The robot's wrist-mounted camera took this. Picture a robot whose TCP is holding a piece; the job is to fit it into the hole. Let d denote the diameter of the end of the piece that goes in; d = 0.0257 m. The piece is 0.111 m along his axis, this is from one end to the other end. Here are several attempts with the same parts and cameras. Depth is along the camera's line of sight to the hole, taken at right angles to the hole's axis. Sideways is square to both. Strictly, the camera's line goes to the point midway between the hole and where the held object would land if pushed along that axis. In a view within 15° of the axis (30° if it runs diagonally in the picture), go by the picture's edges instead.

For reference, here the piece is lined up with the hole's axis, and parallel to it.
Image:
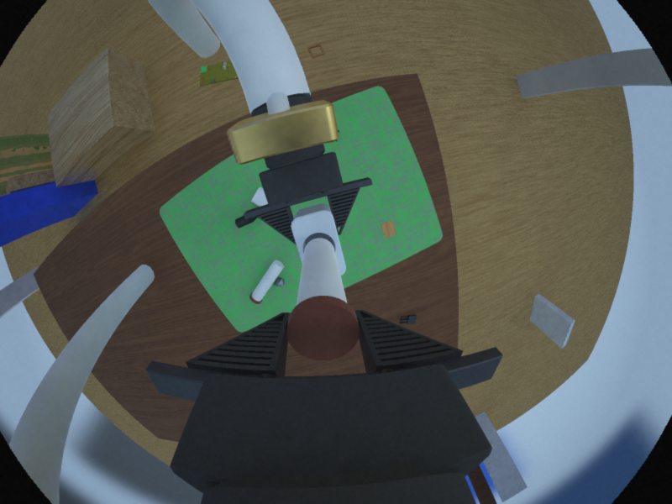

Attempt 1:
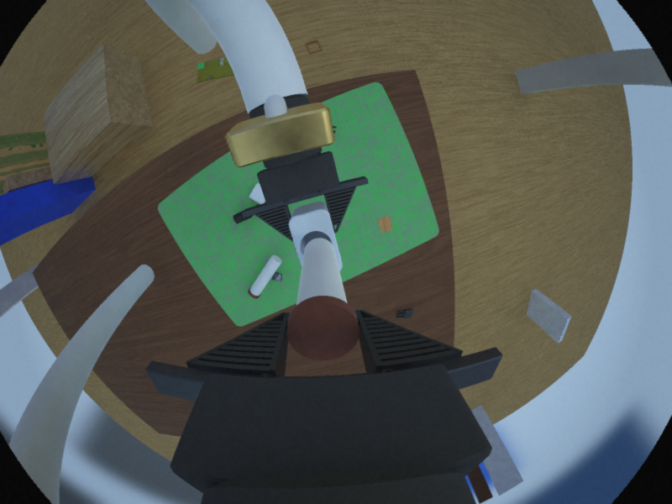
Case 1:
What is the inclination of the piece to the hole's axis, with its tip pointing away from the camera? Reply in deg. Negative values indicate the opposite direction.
1.8

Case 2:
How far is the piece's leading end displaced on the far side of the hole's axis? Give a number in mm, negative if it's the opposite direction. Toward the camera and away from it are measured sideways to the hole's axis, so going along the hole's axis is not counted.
-0.2

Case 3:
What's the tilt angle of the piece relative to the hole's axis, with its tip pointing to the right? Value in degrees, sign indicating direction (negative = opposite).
0.5
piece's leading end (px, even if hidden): (319, 252)

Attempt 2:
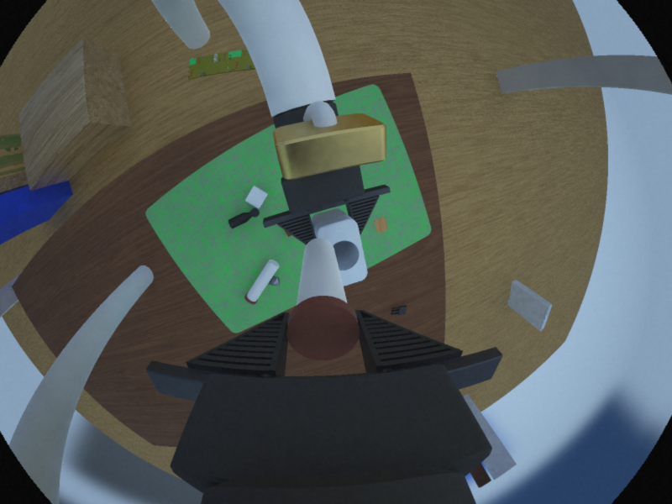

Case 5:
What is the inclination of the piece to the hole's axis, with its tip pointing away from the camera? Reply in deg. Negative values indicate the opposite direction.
5.2

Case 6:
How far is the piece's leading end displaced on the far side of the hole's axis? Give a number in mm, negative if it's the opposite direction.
-17.8

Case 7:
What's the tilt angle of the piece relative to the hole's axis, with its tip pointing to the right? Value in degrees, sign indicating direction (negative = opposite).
5.0
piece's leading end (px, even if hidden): (319, 252)

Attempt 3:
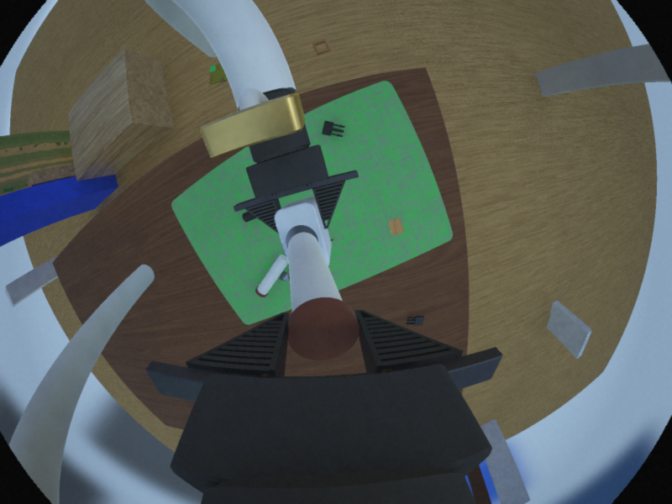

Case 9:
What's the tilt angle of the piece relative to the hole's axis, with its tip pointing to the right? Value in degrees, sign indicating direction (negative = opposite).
-12.6
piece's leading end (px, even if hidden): (303, 246)

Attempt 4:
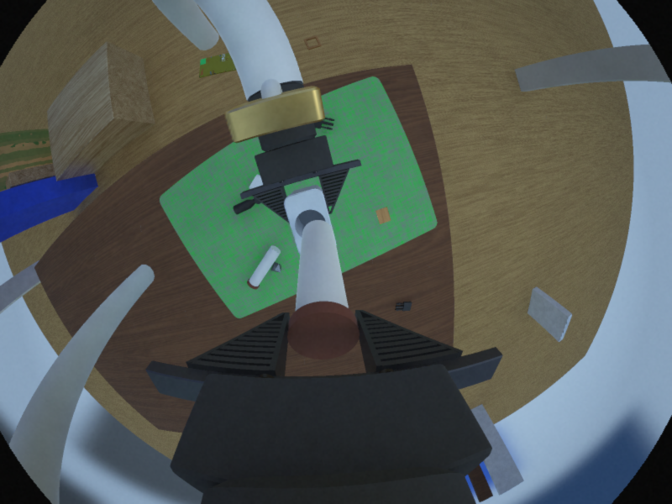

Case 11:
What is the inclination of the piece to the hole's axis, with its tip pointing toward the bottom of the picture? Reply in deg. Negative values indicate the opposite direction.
-7.8

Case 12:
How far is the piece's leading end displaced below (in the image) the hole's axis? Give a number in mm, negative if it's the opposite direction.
0.9

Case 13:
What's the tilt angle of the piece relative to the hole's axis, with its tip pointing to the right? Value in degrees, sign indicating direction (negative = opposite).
-0.4
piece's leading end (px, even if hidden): (317, 234)

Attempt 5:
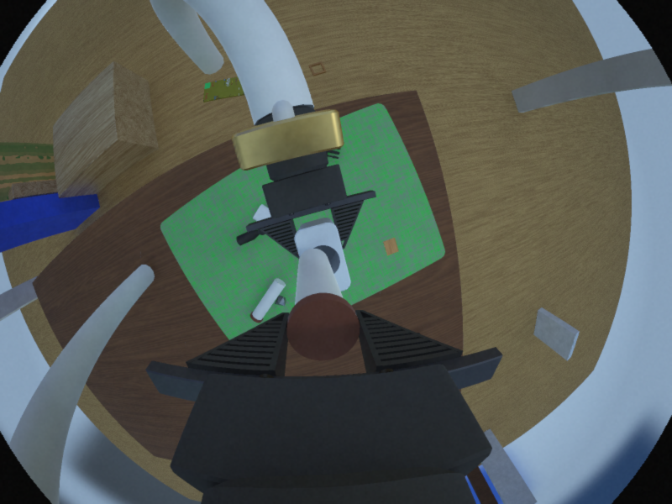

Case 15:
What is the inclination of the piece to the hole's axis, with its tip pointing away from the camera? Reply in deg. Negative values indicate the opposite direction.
0.1

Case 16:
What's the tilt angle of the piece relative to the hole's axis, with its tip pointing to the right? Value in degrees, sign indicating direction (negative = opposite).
-2.8
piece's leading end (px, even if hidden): (313, 262)
